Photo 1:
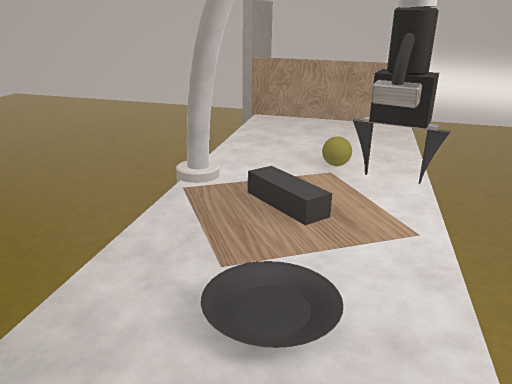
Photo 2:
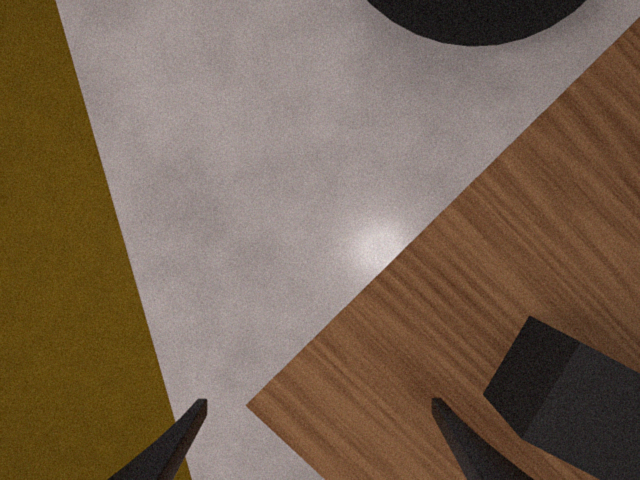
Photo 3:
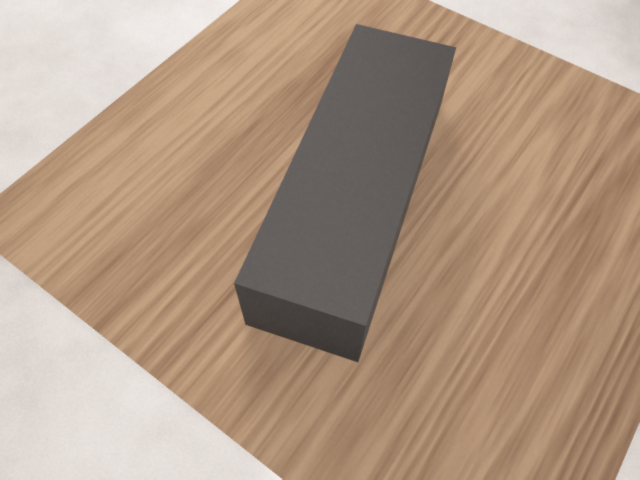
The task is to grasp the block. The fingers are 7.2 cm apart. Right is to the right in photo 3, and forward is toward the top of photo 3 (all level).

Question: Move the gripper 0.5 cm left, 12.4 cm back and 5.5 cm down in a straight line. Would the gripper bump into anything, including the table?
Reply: No
